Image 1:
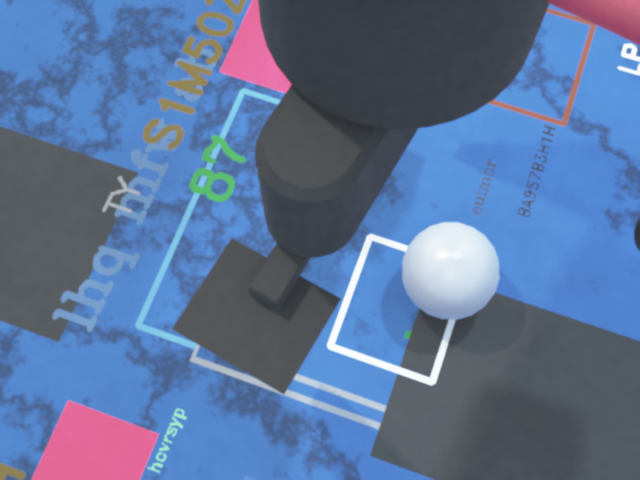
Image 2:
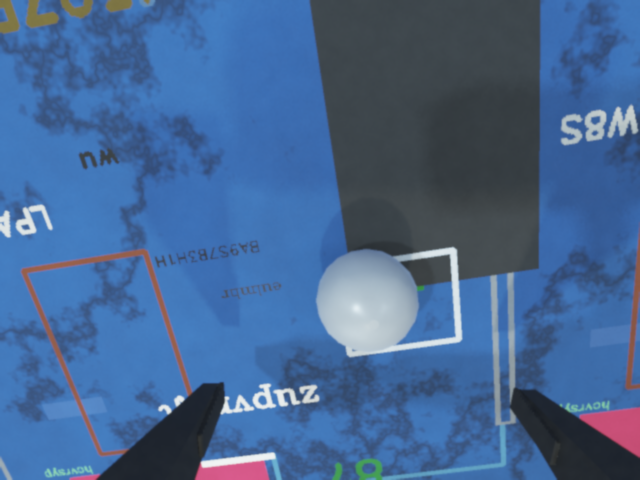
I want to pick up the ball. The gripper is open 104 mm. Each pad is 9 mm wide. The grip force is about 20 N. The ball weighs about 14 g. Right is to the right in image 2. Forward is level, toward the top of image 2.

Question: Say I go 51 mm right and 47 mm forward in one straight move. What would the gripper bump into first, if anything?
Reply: The ball
